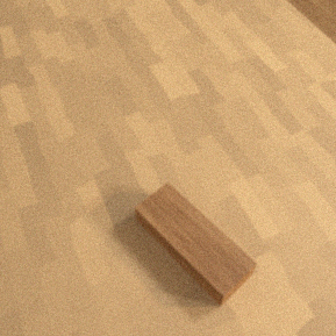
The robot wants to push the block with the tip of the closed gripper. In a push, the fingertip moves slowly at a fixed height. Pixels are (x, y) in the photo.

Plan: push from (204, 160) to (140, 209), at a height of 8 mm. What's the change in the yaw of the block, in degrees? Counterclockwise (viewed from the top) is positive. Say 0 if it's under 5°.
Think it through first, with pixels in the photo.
In the photo, it goes mostly left.
The center of mass is at (192, 240).
The push's line passes above the center of mass.
Pushing left, above the center of mass, turns it counterclockwise.
Answer: 39
